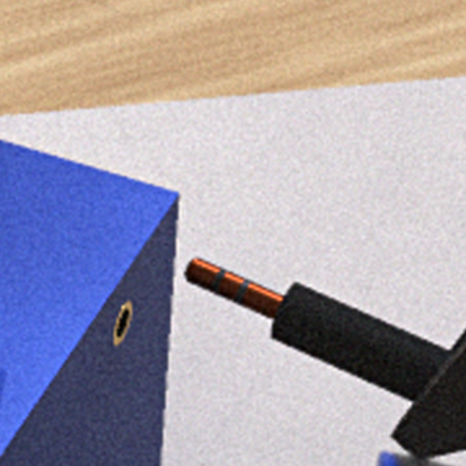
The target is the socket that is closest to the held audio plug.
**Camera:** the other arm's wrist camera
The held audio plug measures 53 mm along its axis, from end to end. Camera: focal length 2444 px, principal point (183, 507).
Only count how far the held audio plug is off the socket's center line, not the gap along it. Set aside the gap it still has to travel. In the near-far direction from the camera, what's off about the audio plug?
It's too far from the camera.

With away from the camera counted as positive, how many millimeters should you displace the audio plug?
-3.6 mm

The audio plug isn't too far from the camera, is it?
Yes, it is.

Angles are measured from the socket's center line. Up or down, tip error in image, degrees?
Up 7°

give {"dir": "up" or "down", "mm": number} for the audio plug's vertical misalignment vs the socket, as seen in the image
{"dir": "up", "mm": 9.4}

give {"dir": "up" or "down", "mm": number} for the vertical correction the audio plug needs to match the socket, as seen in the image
{"dir": "down", "mm": 9.4}
